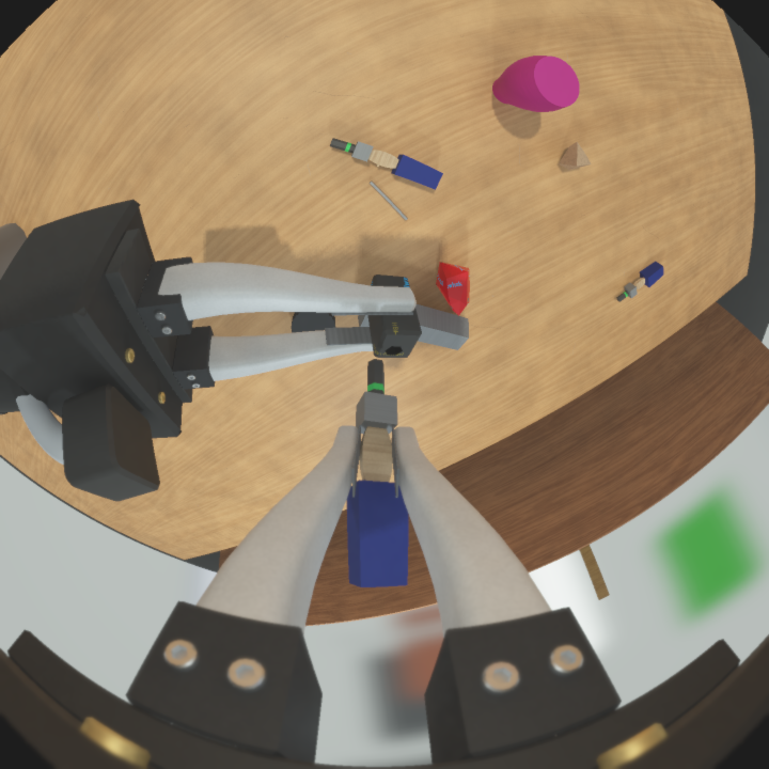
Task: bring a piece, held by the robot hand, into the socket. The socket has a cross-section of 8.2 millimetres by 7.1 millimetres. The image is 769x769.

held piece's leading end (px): (375, 363)
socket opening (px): (393, 350)
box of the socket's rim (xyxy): [385, 346, 402, 355]
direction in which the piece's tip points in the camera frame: [-0.01, -0.86, 0.52]
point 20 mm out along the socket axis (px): (401, 392)
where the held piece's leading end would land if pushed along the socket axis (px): (374, 353)

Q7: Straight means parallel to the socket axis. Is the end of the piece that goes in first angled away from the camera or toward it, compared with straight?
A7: away

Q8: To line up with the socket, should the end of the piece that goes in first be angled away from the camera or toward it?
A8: toward

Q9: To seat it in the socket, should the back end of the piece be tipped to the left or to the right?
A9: right

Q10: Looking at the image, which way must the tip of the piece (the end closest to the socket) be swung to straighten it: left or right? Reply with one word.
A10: left

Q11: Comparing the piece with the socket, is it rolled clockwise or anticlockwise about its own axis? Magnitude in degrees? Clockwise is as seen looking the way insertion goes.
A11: Can't tell exactly from this view: probably between 9° clockwise and 20° anticlockwise. A closer look or another angle would help.
